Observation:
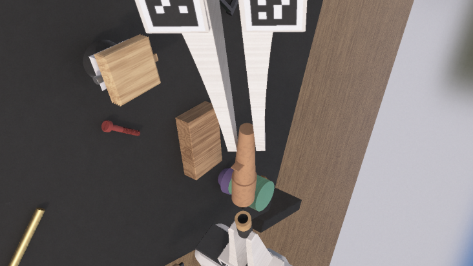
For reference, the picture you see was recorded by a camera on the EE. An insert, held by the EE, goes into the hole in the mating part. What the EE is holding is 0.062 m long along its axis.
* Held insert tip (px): (242, 204)
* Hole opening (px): (242, 218)
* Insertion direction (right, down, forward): [-0.04, 0.51, 0.86]
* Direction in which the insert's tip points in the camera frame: [-0.13, 0.62, 0.77]
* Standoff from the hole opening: 1.06 cm
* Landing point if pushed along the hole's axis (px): (243, 211)
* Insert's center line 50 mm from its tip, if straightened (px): (234, 160)
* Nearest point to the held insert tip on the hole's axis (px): (241, 211)
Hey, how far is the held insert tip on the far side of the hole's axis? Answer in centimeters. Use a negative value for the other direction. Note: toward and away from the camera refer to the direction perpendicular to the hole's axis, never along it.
0.41
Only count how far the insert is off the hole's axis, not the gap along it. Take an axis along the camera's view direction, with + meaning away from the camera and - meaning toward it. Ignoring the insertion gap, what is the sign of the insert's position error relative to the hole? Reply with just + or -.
+
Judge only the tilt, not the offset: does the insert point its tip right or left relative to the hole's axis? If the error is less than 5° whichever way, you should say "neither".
Left
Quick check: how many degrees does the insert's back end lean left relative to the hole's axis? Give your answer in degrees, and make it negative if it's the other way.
-7
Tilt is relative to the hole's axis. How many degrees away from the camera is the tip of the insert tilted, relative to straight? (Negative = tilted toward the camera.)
-7°
